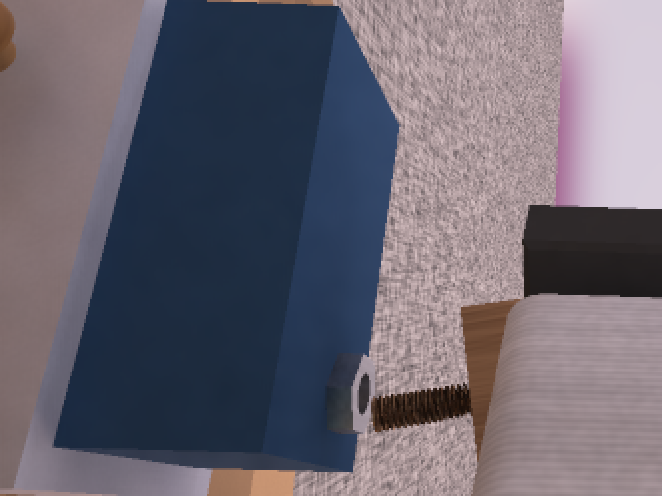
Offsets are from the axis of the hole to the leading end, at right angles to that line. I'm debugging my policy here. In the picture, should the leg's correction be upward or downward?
Upward

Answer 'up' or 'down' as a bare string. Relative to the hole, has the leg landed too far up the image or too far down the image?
down

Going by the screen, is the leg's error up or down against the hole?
The error is down on the screen.

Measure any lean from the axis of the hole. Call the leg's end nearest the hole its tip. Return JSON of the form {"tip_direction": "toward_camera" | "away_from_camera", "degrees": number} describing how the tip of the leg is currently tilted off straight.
{"tip_direction": "toward_camera", "degrees": 6}

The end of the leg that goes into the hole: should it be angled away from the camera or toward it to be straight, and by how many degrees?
Away from the camera, 6°

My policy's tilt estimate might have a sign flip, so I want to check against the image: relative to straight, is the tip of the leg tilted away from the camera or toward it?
The tip is tilted toward the camera.

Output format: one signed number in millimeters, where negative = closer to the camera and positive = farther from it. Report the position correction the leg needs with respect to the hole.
3.4

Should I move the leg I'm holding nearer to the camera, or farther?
I should move it farther.

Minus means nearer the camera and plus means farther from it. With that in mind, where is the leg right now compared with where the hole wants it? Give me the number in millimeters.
-3.4 mm

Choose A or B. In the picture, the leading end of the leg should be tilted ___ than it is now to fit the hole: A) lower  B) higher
B

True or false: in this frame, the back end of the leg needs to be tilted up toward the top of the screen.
False

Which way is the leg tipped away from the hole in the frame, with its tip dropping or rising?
dropping
